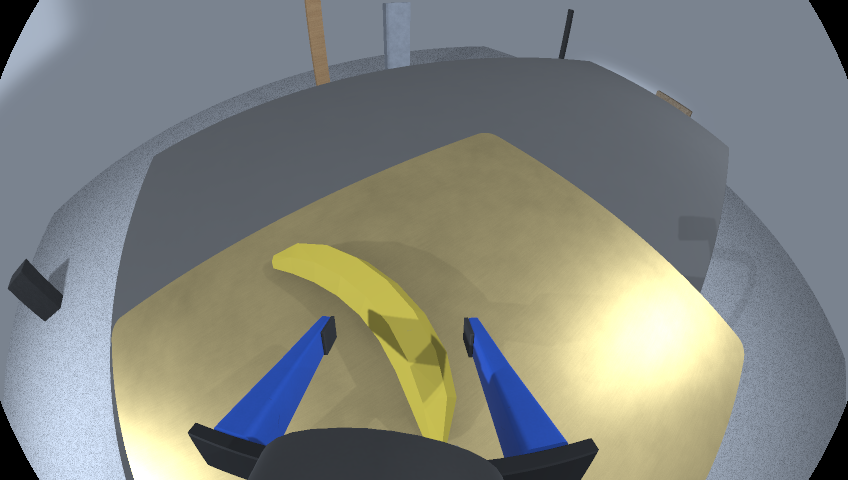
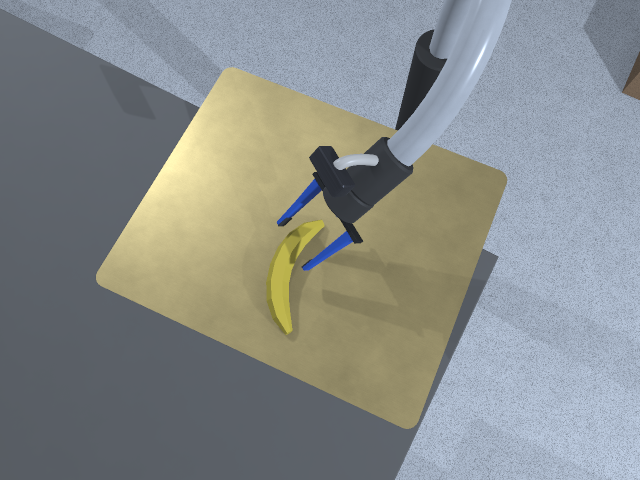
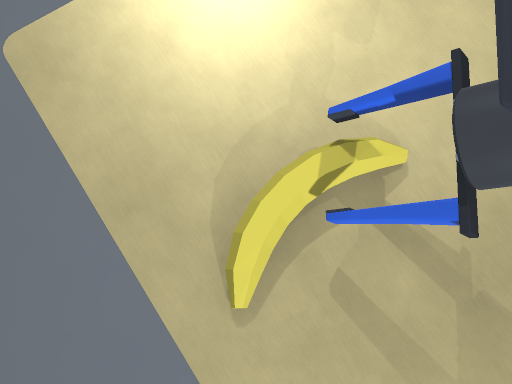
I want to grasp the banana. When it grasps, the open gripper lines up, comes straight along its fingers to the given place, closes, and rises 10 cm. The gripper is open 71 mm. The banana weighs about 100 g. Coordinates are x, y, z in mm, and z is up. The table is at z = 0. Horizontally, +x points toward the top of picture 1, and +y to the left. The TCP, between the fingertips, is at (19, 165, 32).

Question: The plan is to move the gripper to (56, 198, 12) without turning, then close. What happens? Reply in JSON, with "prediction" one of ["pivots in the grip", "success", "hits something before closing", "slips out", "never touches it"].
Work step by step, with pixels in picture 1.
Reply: Open fingertips: (307, 285) and (406, 287)
Their height above the table: 12 mm
Way in: a finger hits the banana at (405, 318).
Answer: {"prediction": "hits something before closing"}
